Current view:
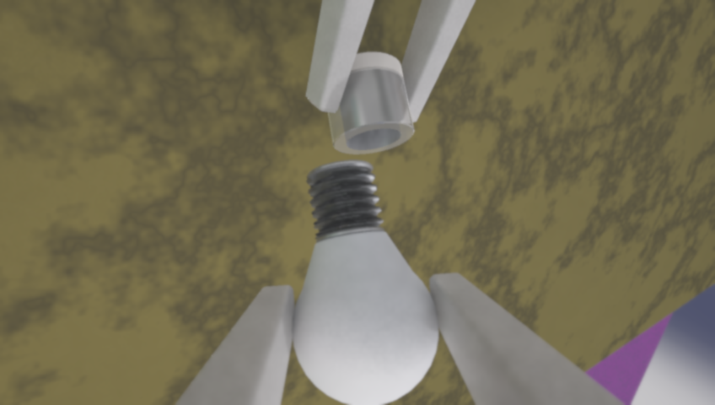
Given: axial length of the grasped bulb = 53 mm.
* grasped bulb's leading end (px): (339, 170)
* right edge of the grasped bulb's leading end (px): (370, 165)
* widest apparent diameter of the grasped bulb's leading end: 63 px
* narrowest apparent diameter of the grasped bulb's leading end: 18 px
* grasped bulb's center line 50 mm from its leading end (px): (375, 386)
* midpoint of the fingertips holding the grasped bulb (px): (362, 298)
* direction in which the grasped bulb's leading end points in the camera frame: [-0.17, -0.96, 0.21]

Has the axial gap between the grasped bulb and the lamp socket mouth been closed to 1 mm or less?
no
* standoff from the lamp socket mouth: 17.8 mm
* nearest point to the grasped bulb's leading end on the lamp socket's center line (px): (383, 192)
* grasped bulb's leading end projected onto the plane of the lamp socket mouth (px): (328, 104)

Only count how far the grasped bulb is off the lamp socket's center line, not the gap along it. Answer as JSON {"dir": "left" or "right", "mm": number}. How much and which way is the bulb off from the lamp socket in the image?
{"dir": "left", "mm": 10.9}

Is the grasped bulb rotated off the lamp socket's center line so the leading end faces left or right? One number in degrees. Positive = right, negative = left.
0.0

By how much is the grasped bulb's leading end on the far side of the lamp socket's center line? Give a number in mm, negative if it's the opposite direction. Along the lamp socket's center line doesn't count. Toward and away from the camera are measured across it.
-32.0

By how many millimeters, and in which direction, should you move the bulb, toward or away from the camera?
32.0 mm away from the camera
